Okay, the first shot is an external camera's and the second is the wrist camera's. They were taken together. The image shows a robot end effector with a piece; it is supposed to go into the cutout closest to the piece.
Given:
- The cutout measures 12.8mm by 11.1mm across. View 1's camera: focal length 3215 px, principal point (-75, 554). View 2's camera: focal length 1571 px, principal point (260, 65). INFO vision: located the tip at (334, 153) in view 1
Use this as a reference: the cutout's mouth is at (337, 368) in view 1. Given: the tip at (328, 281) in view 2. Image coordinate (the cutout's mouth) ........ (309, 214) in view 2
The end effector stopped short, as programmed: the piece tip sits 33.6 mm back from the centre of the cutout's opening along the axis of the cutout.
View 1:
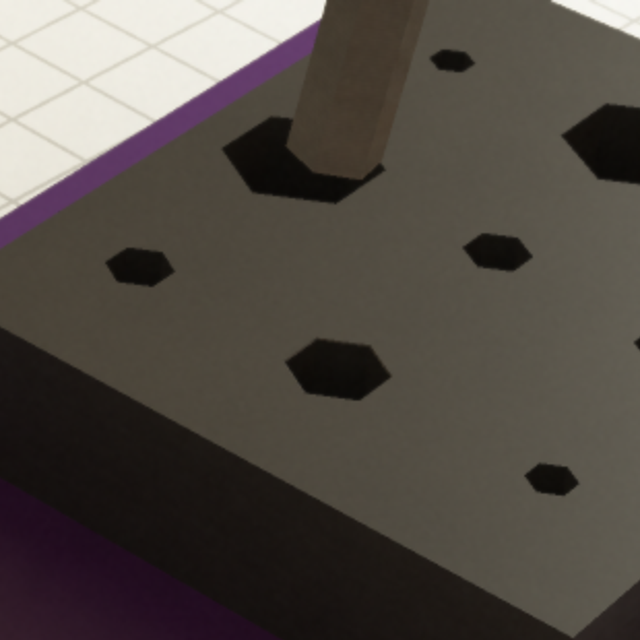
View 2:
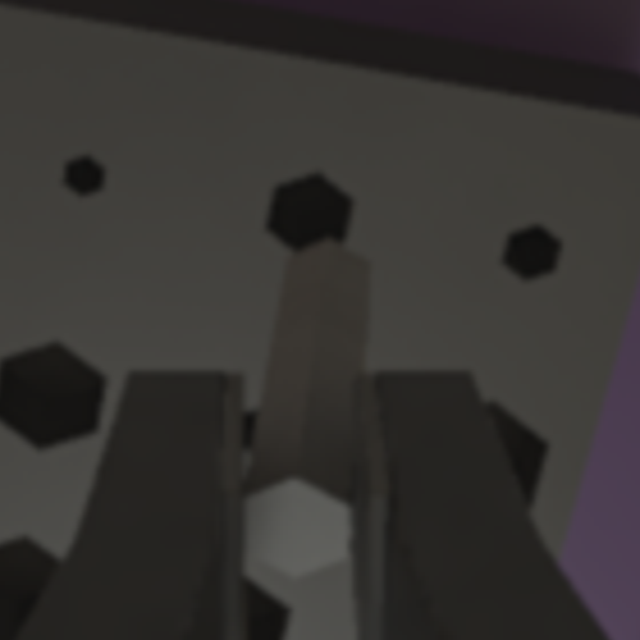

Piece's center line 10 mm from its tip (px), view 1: (355, 76)
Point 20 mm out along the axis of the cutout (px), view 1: (354, 230)
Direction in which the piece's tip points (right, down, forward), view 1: [-0.16, 0.77, 0.62]
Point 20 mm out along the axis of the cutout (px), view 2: (314, 278)
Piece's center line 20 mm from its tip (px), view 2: (314, 383)
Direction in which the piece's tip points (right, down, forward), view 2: [0.11, -0.40, 0.91]
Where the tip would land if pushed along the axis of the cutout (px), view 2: (318, 172)
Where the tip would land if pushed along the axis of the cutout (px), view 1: (306, 391)

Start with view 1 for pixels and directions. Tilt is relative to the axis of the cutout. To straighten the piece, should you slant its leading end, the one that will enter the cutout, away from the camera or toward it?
away

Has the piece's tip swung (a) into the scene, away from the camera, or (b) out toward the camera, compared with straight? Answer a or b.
b

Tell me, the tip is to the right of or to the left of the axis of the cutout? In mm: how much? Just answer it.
3.3 mm left

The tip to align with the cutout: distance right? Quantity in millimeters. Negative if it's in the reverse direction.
3.3

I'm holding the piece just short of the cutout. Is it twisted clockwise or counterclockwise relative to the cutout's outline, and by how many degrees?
Counterclockwise, 10 degrees.

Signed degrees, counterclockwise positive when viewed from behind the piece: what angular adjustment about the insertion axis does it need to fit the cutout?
-10

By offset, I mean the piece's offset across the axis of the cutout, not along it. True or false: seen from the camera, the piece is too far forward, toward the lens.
True

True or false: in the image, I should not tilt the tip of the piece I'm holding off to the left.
True
